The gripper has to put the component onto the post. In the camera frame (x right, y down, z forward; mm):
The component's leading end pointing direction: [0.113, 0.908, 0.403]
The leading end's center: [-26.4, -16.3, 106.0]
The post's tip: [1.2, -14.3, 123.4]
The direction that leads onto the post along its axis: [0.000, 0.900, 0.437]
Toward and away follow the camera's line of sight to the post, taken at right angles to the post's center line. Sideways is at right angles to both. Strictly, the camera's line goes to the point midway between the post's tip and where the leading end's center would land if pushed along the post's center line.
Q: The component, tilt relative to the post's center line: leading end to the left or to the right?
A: Right
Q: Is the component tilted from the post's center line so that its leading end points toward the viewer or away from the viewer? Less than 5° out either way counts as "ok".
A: ok
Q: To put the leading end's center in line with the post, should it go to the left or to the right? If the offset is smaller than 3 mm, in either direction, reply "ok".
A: Right
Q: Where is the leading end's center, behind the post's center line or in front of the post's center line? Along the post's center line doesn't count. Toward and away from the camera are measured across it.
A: In front
